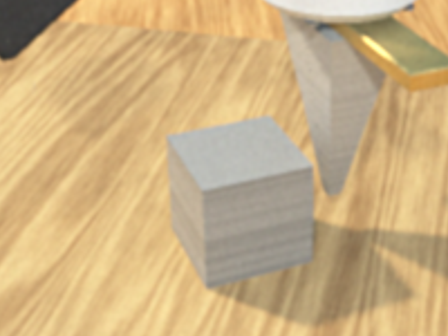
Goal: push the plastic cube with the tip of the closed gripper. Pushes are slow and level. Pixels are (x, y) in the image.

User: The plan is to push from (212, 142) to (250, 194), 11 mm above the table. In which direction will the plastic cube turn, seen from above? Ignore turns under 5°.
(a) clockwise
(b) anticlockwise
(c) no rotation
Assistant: a
